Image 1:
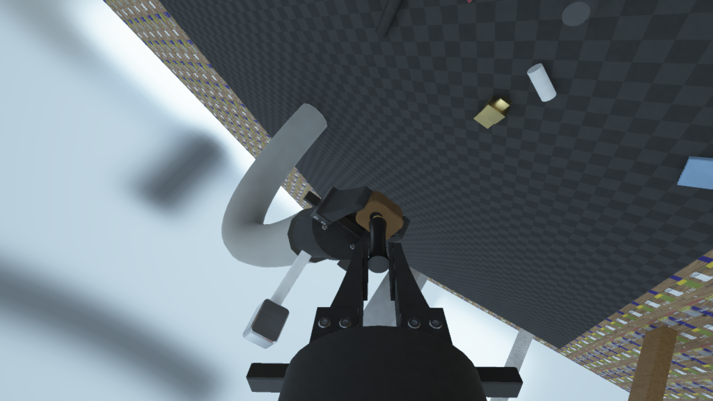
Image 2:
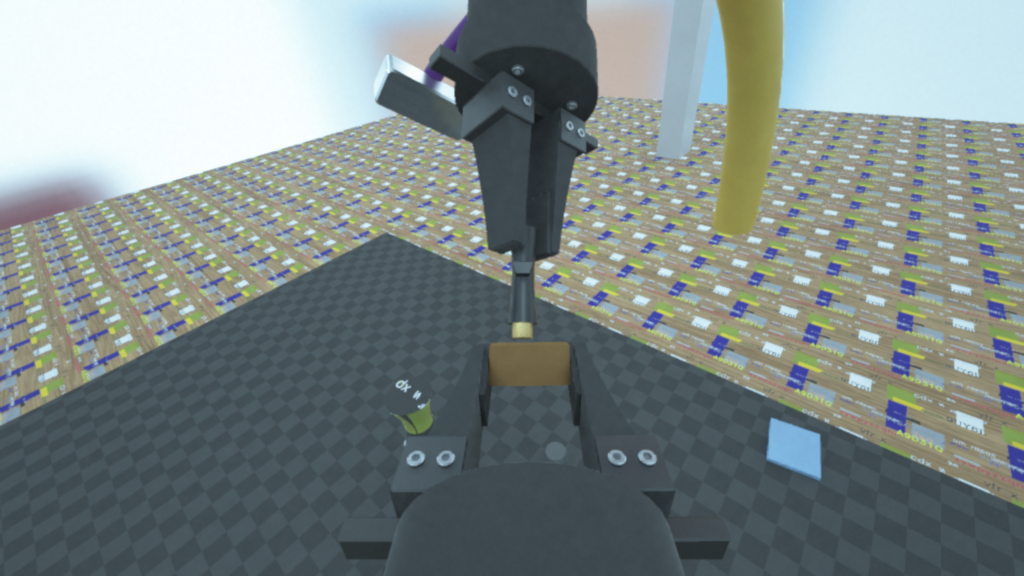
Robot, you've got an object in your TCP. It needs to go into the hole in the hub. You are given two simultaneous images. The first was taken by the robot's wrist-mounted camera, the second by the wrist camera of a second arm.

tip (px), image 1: [377, 220]
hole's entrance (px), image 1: [376, 217]
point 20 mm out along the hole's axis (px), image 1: [374, 233]
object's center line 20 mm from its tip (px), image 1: [377, 236]
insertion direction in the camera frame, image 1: [0.09, -0.47, 0.88]
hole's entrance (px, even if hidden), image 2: [518, 343]
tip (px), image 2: [522, 338]
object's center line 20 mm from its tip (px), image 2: [522, 290]
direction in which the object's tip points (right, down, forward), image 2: [-0.02, 0.97, -0.23]
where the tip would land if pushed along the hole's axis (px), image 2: [522, 343]
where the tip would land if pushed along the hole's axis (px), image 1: [377, 218]

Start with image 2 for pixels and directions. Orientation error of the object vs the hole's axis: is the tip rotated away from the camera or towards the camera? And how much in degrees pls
2° towards

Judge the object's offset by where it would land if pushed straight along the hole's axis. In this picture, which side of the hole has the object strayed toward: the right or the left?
It has strayed toward the right.
